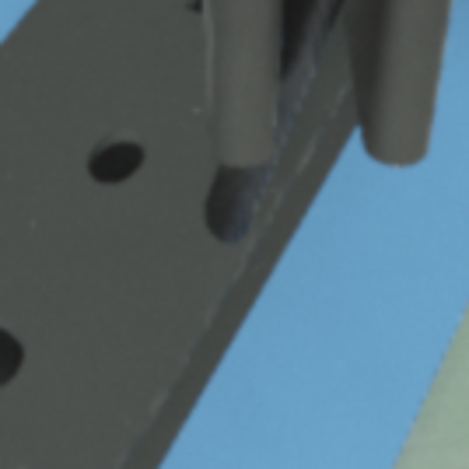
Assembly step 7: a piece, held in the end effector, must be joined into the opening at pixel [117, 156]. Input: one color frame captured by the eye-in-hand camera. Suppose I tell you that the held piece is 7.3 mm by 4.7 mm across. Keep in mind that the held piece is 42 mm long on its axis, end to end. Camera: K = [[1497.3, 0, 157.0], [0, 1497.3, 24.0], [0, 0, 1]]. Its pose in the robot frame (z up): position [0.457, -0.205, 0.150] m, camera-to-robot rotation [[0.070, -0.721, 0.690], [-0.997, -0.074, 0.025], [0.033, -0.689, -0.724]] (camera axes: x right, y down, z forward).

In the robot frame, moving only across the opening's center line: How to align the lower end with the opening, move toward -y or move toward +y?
+y
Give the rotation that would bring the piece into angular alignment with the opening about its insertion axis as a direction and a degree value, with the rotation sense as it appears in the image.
clockwise 27 deg
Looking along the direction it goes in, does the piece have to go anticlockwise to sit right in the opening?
No
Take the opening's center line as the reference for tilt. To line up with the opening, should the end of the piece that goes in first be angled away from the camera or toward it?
away
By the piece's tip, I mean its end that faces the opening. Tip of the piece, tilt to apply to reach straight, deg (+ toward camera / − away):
-2°
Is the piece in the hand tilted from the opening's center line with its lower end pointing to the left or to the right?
left
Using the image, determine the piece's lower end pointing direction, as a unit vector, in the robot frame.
[-0.03, 0.17, -0.98]
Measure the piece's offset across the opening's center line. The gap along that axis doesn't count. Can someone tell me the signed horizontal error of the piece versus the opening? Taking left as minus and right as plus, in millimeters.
+11.7 mm
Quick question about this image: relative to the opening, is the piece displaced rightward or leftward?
It's displaced rightward.
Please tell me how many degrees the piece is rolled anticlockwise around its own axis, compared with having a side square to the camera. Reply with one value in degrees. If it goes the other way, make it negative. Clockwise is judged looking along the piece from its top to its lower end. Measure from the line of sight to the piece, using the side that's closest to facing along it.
18
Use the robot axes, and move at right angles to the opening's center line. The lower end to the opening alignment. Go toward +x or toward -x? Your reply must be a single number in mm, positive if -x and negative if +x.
-12.4
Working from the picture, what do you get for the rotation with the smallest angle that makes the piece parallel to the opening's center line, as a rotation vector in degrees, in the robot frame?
[-10, -2, 0]
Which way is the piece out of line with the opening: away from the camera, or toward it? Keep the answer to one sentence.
It is out of line toward the camera.
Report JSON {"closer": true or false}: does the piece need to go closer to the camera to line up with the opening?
{"closer": false}
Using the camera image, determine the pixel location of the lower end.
(226, 215)
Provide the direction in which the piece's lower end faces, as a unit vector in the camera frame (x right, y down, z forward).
[-0.21, 0.69, 0.70]
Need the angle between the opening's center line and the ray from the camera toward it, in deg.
39 deg
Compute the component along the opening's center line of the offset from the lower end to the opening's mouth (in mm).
7.5 mm
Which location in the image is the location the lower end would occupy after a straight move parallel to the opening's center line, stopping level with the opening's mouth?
(221, 258)
